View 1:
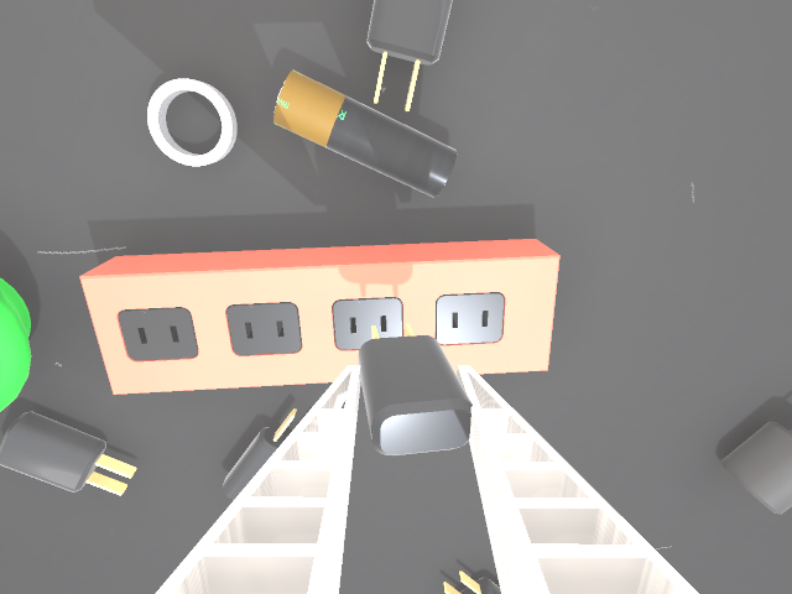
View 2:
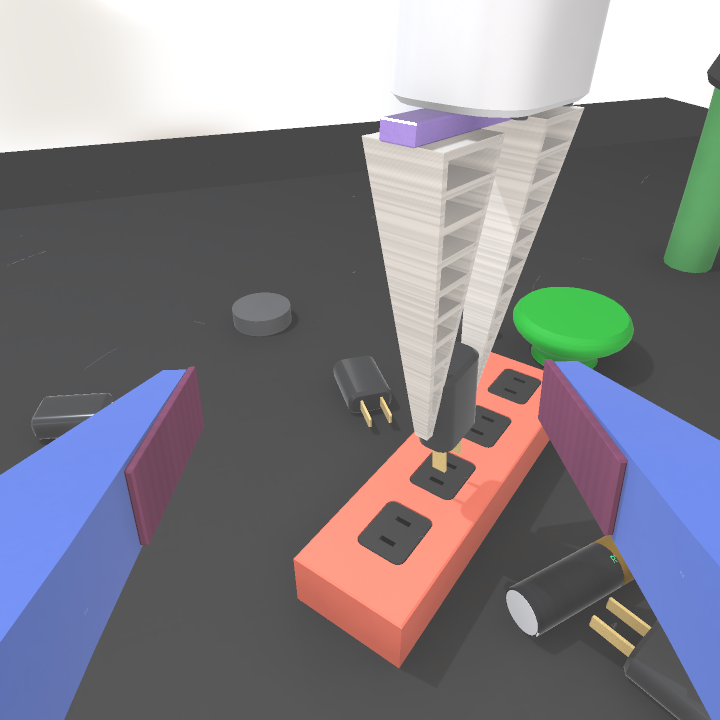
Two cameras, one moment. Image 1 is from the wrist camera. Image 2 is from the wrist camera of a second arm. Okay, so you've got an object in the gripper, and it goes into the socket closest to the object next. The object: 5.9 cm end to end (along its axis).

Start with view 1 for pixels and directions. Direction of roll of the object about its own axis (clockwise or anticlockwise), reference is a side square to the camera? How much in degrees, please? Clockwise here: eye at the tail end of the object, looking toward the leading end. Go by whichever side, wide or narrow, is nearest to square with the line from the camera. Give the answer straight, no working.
18° clockwise
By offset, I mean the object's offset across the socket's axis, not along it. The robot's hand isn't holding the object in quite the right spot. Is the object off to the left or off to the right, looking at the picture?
It's off to the right.
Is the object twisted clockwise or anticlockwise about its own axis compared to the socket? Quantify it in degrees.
2° clockwise
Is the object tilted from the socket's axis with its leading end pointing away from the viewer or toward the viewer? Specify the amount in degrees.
1° toward
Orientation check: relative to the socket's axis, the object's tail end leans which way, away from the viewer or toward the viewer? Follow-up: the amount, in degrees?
1° away
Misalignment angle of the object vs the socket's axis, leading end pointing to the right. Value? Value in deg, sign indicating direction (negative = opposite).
-6
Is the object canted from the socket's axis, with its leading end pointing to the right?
No
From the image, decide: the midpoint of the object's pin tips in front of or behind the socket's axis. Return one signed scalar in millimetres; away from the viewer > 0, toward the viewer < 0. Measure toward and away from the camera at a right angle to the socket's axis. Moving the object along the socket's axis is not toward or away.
-5
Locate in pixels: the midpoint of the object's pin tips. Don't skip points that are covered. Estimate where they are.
(390, 331)
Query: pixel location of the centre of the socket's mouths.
(368, 324)
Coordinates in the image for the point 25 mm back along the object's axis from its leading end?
(402, 365)
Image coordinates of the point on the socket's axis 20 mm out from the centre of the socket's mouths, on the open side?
(368, 346)
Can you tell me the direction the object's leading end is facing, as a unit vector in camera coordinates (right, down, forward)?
[-0.17, -0.36, 0.92]
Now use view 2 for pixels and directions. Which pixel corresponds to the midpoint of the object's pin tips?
(446, 460)
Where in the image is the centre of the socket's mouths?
(443, 472)
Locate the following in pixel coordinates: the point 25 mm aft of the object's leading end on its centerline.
(447, 421)
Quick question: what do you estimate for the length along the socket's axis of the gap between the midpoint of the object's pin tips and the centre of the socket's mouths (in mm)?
18
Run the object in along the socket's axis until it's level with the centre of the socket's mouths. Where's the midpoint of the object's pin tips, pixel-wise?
(443, 487)
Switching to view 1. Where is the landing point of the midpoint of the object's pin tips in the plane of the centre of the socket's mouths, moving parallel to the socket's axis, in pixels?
(387, 312)
